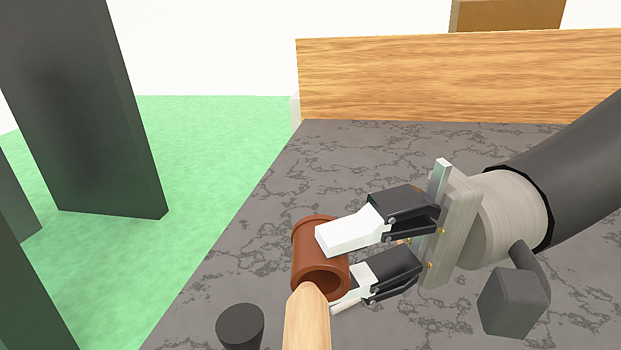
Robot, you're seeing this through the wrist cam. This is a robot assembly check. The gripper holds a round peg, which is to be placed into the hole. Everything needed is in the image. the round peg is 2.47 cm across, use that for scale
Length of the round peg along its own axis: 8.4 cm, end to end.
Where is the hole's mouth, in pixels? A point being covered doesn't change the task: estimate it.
[320, 285]
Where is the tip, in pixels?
[307, 289]
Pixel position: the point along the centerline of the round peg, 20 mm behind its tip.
[307, 313]
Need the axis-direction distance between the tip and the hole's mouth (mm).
2.0
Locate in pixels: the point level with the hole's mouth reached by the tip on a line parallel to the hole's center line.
[307, 286]
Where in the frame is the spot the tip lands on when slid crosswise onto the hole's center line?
[320, 288]
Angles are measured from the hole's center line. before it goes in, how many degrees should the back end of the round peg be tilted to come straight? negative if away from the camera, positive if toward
-13°
